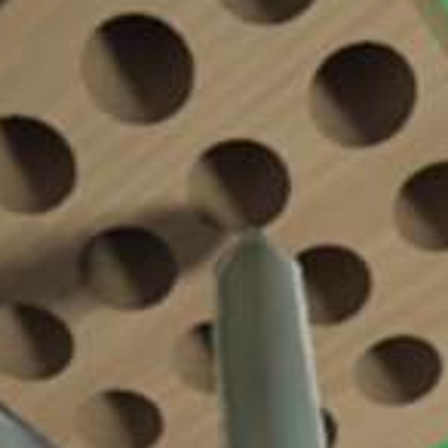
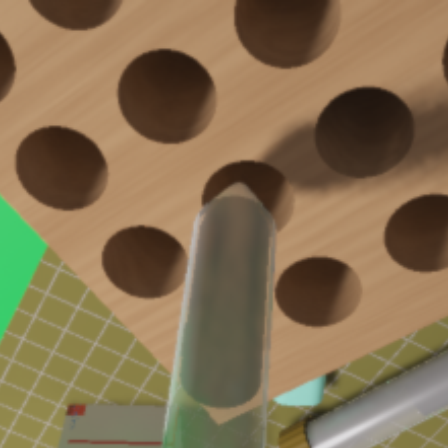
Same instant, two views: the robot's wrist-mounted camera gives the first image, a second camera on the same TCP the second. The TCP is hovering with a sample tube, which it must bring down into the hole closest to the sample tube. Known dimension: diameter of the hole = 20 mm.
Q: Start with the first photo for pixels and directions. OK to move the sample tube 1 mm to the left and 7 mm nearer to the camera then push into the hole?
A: Yes. It's already straight, so go ahead.
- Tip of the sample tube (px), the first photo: (251, 236)
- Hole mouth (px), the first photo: (239, 187)
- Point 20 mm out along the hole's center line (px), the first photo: (244, 245)
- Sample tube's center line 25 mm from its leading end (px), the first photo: (259, 314)
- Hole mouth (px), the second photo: (248, 202)
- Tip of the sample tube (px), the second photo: (238, 191)
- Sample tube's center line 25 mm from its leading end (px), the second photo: (231, 263)
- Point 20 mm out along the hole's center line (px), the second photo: (243, 257)
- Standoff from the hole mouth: 7 mm
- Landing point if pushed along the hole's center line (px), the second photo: (240, 174)
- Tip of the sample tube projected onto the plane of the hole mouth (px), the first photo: (249, 218)
